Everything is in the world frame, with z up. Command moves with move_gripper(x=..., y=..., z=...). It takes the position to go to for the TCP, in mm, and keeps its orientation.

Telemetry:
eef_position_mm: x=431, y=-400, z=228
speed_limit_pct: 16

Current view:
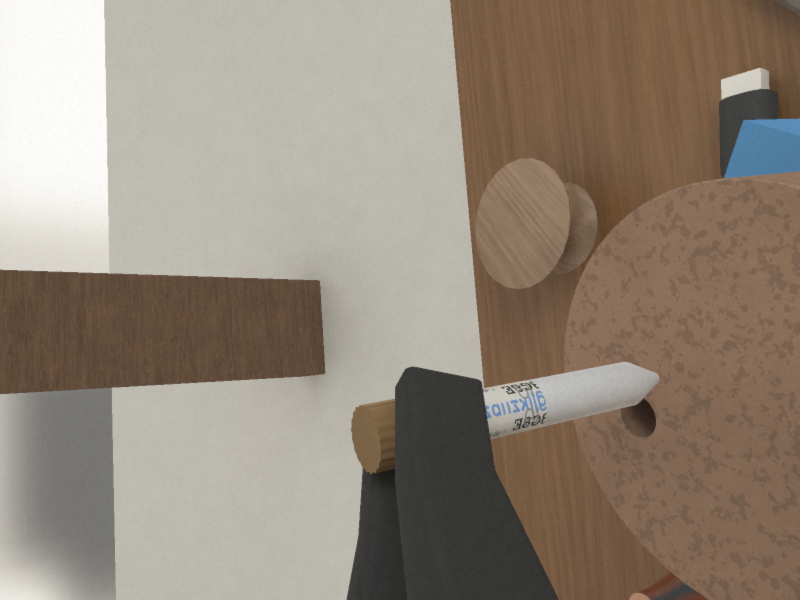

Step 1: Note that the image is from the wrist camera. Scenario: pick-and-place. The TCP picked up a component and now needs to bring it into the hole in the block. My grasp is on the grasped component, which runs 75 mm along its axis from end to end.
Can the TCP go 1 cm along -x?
move_gripper(x=421, y=-400, z=228)
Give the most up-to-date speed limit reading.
16%
